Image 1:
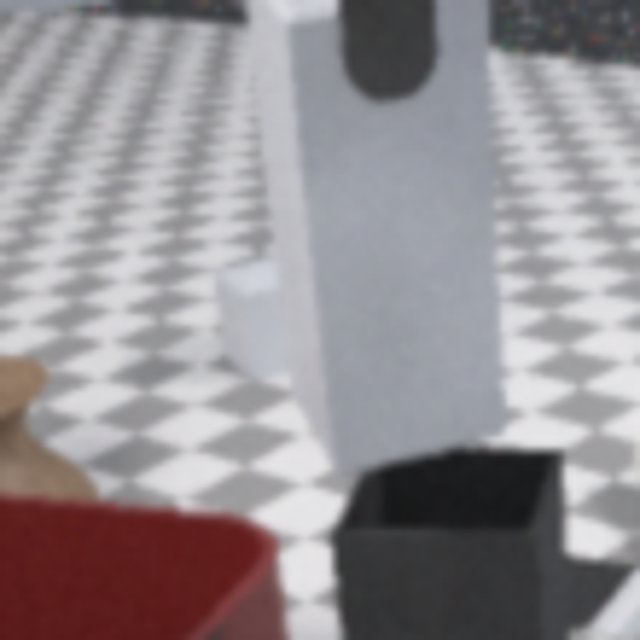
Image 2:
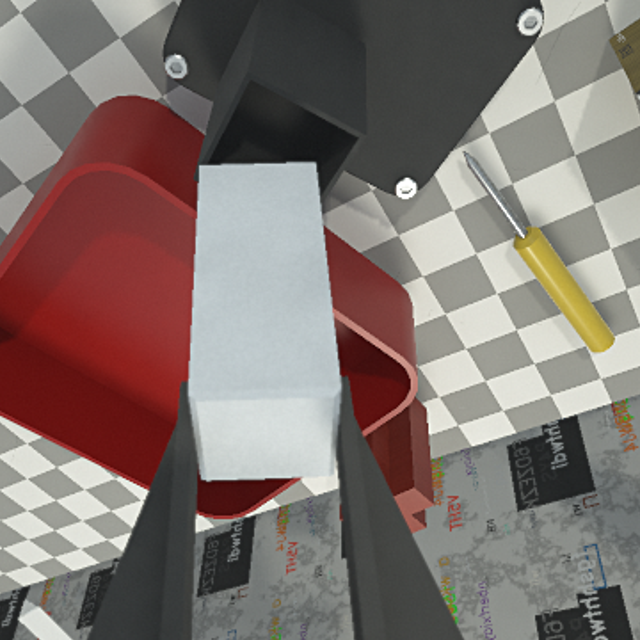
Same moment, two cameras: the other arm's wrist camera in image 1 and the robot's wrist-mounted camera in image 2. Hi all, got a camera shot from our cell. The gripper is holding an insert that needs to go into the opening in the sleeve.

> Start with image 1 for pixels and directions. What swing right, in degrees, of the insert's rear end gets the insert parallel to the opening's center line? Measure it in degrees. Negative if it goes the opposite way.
1
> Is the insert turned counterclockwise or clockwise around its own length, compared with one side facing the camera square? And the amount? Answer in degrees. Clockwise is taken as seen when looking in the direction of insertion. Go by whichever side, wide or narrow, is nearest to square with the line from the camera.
counterclockwise, 14 degrees
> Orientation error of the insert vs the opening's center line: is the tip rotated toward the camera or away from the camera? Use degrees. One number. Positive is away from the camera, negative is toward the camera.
6
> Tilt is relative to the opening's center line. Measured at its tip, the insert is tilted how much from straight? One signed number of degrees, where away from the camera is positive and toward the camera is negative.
+6°
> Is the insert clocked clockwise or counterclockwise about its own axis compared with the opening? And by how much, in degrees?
counterclockwise, 28 degrees
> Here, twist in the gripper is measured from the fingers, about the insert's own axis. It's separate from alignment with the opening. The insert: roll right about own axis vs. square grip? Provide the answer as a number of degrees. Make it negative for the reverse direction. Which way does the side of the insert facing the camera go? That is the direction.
0
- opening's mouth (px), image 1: [451, 488]
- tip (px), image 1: [397, 419]
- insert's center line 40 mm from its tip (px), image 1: [374, 166]
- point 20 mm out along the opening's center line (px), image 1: [444, 363]
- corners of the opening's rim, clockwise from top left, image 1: [379, 449], [555, 450], [530, 532], [339, 530]
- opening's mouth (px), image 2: [277, 158]
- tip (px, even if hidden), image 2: [259, 209]
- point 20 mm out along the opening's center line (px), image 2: [271, 206]
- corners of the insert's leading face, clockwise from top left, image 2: [205, 166], [309, 164], [307, 247], [213, 249]
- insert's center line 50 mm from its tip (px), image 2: [264, 368]
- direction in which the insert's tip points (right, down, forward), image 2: [-0.03, -0.77, 0.64]
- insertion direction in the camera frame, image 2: [0.07, -0.74, 0.67]
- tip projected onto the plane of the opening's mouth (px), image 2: [263, 183]
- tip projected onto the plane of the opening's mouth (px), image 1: [402, 487]
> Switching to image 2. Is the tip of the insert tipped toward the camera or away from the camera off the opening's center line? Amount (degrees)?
toward, 2 degrees
